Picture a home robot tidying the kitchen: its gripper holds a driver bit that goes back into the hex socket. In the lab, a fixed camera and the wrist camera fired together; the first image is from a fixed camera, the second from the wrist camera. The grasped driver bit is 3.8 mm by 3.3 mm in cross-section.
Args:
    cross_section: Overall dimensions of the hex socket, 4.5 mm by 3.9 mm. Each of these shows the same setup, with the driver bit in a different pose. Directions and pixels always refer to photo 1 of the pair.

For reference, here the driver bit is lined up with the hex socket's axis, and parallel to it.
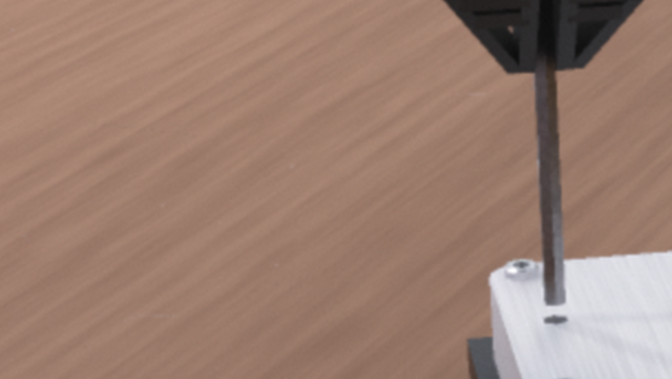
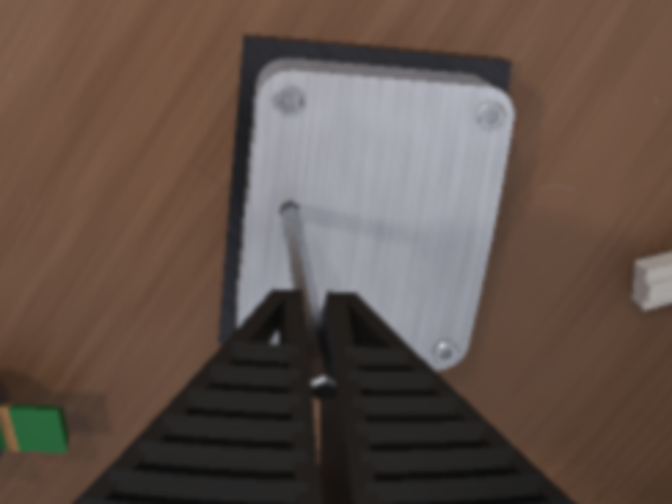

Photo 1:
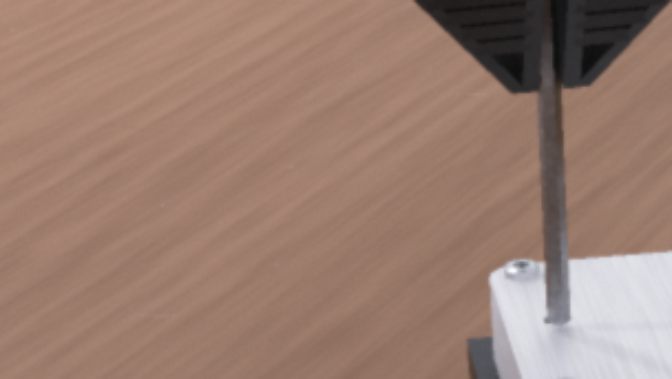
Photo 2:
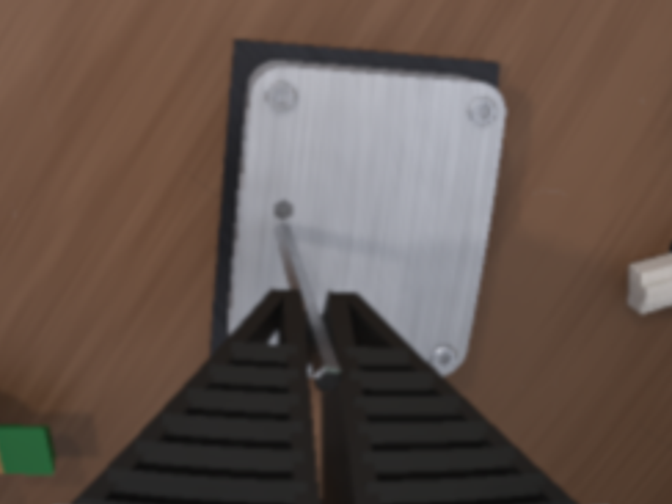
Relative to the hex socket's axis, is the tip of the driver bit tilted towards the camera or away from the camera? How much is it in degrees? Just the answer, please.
0 deg
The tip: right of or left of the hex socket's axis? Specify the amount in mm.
0.5 mm right

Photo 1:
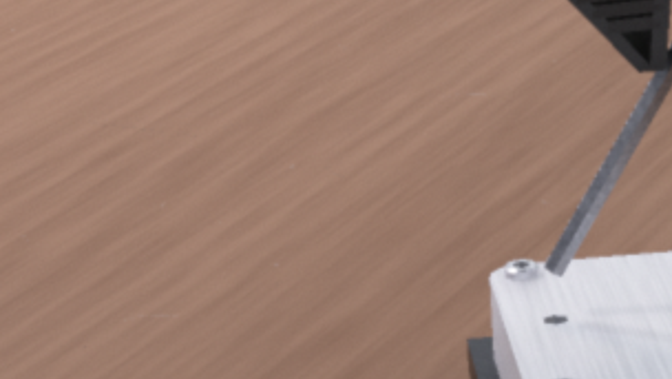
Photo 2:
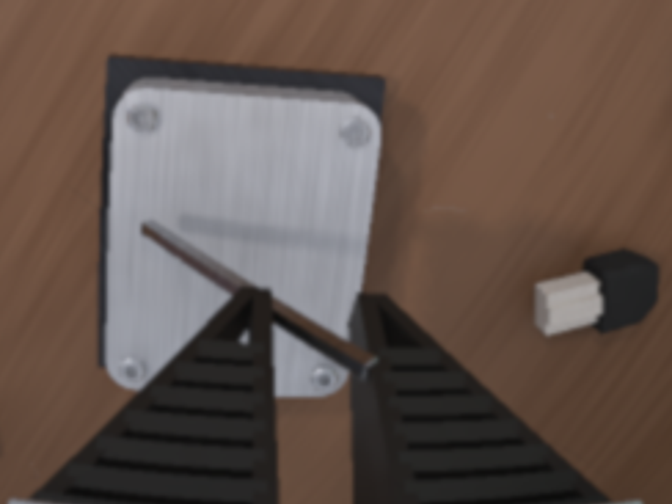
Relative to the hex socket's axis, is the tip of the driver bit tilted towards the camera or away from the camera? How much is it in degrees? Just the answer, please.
4 deg towards
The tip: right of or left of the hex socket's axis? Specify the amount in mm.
0.1 mm left

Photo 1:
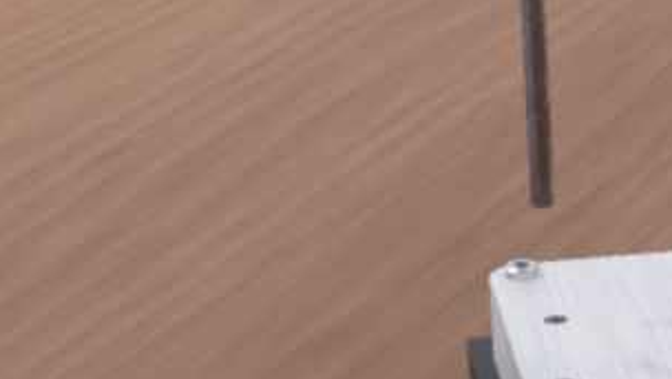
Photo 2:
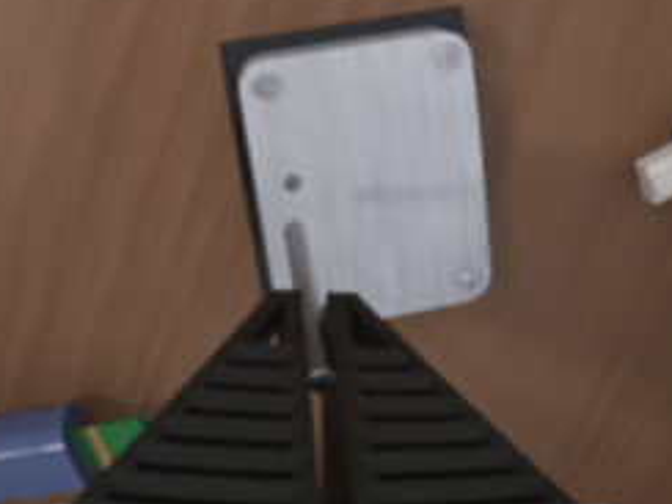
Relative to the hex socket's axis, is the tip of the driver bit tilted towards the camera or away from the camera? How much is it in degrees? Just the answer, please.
1 deg towards
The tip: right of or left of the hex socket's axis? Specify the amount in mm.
1.2 mm left

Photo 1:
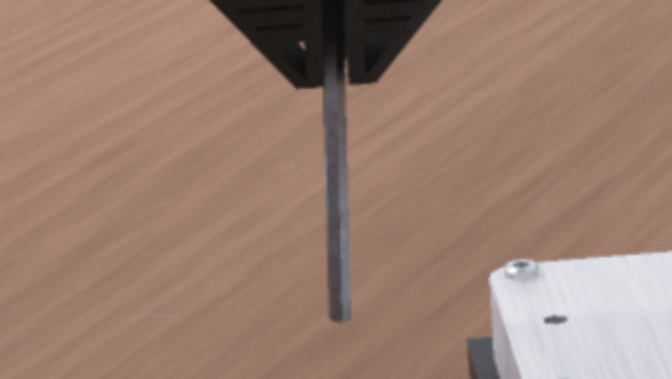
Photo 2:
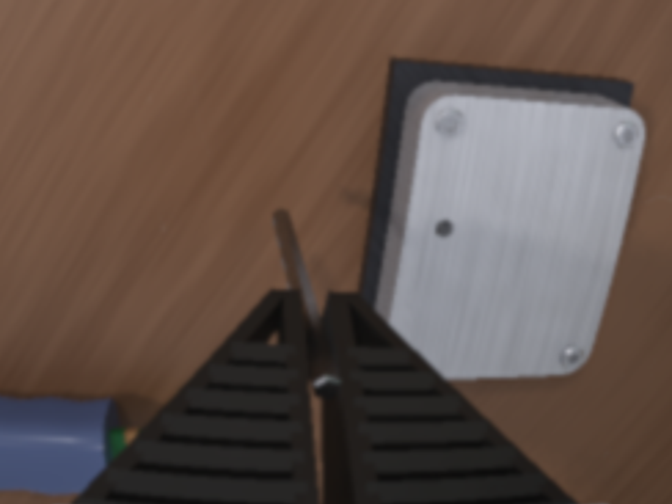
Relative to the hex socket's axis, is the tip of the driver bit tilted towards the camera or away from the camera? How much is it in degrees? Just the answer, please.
1 deg towards
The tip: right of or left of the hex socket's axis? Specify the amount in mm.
34.5 mm left
